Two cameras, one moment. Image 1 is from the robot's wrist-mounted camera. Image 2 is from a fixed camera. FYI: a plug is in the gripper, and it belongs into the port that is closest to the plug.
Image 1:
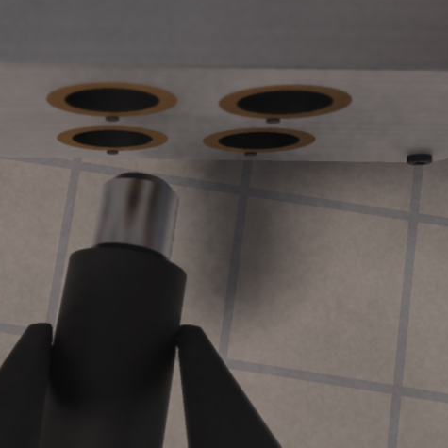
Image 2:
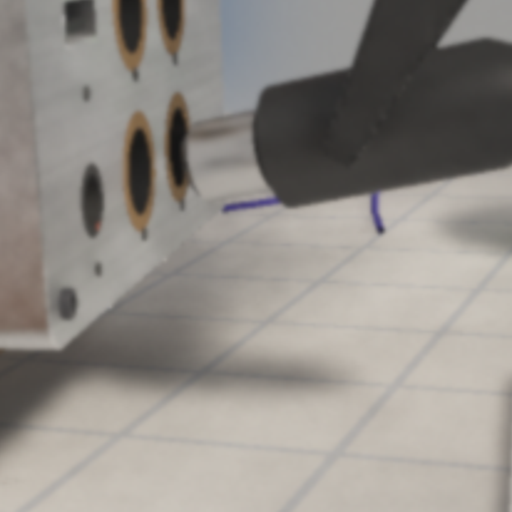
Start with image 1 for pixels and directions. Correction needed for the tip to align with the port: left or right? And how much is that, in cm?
left, 0.5 cm
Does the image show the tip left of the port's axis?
no
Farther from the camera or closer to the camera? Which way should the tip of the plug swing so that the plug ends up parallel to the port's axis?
closer
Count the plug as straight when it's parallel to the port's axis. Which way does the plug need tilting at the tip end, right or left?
Left
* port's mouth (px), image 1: (112,138)
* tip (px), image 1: (142,183)
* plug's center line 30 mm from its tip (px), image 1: (110,373)
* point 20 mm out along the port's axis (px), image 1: (110,265)
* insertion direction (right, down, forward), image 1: [0.01, -0.98, 0.19]
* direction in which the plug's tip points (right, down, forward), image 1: [0.16, -0.91, 0.39]
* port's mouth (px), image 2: (139,171)
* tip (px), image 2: (194,165)
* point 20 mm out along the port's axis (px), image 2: (273,171)
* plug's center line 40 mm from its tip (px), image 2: (454,112)
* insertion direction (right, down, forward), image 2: [-0.98, -0.03, 0.19]
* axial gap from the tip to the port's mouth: 0.7 cm
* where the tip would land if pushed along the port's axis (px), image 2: (148,165)
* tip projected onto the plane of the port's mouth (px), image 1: (142,139)
